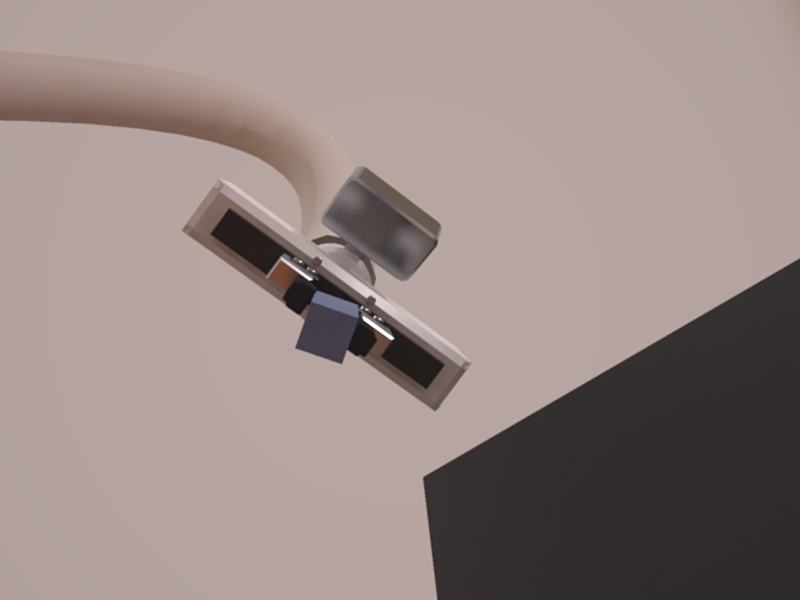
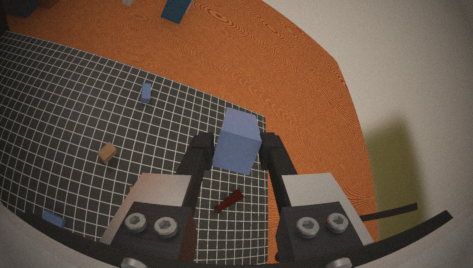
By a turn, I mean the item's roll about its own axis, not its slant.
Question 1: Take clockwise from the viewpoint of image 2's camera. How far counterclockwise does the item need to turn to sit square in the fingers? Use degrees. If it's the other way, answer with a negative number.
17
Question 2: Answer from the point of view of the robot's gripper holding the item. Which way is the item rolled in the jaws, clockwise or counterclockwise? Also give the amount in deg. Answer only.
clockwise, 17 degrees
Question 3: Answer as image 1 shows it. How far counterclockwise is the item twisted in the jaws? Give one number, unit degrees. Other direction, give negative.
17
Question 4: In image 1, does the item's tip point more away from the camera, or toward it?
toward
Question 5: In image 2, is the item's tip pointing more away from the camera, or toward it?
away
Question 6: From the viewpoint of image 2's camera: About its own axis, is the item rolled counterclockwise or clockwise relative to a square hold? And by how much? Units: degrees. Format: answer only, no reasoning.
clockwise, 17 degrees
